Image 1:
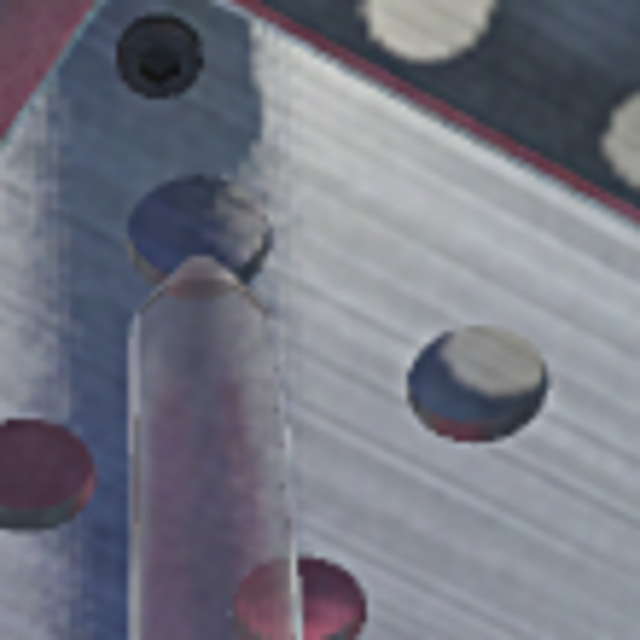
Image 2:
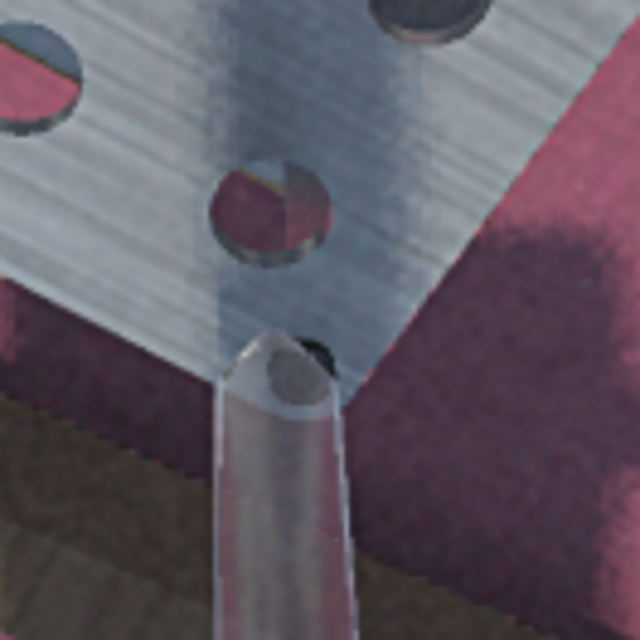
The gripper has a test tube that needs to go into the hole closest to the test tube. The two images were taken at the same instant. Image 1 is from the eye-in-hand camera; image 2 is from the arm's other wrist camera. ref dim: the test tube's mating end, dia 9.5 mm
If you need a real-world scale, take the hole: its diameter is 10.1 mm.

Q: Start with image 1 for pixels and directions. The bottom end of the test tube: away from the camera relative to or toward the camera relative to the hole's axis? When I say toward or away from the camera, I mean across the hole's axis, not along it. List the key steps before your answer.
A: Image 1: leading end at (201, 270), hole at (197, 238)
Image 2: leading end at (274, 341), hole at (270, 214)
Let g be the gap along the axis, d the offset away from image 1's camera, and s the offset to the right in image 1
s ≈ 0.1 mm
In image 1 it looks 2.0 mm out along the axis: 0.52 g + 0.85 d = 2.0
In image 2 it looks 9.9 mm out along the axis: 0.49 g - 0.87 d = 9.9
Solving: g = 11.7 mm, d = -4.8 mm
Answer: Toward
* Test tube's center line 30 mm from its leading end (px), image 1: (212, 548)
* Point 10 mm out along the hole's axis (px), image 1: (200, 317)
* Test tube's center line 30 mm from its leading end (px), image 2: (283, 575)
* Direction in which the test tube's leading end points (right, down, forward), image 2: [0.00, -0.47, 0.88]
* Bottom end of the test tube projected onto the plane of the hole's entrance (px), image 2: (271, 265)
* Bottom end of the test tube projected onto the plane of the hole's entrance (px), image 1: (197, 178)
